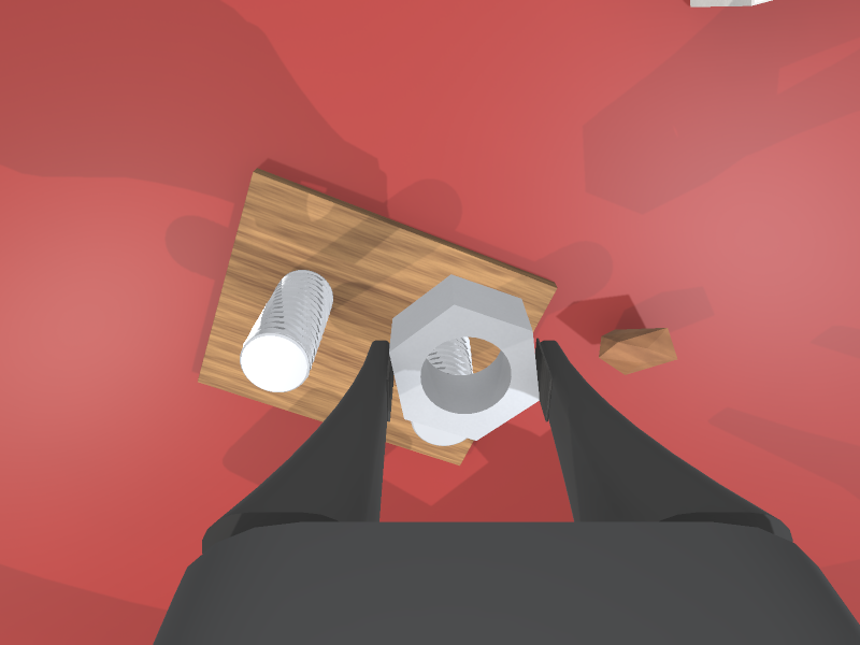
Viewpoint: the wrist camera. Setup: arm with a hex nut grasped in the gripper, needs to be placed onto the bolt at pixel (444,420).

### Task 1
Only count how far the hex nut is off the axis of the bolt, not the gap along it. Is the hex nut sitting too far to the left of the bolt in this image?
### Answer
No
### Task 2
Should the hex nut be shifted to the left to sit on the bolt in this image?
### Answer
Yes
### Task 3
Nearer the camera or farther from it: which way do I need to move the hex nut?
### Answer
Farther from it.
